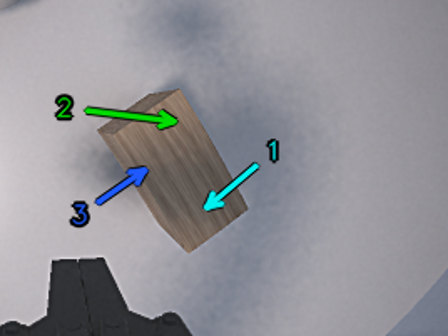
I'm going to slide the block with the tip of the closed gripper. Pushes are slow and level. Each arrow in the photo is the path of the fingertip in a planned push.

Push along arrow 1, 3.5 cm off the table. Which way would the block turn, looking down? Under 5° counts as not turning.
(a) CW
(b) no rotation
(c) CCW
a
